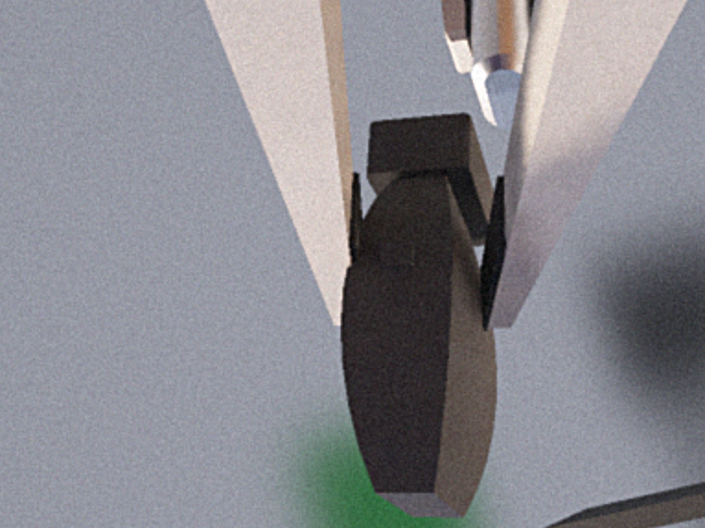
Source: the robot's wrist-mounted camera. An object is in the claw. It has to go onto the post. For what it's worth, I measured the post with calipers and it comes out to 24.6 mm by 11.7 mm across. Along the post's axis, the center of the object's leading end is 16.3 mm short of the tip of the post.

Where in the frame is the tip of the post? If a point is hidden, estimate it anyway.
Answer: (509,101)
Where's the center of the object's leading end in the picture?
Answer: (436,161)
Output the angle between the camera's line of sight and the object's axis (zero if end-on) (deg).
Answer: 60
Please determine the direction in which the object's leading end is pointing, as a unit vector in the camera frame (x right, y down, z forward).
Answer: [0.05, -0.95, 0.32]
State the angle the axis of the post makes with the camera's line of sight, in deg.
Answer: 56
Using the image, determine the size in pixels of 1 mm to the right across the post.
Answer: 5.2
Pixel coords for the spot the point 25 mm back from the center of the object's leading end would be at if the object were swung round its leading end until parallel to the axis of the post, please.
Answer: (438,289)
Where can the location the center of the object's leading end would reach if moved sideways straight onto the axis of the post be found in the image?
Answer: (512,176)
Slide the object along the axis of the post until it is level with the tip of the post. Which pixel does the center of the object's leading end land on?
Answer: (436,85)
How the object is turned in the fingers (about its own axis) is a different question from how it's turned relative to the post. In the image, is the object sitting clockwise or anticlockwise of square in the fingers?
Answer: anticlockwise
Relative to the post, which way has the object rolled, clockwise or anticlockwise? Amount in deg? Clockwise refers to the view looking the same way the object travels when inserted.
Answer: 1 deg clockwise
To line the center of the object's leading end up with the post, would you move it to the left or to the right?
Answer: Right
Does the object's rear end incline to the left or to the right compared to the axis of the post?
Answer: Left
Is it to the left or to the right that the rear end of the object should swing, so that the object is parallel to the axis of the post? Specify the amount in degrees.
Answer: 3 deg right
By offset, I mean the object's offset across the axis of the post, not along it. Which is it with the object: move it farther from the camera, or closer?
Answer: Move it farther from the camera, 6.5 mm.
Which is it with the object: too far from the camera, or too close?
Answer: Too close to the camera, 6.5 mm.
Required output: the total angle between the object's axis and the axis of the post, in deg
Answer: 3
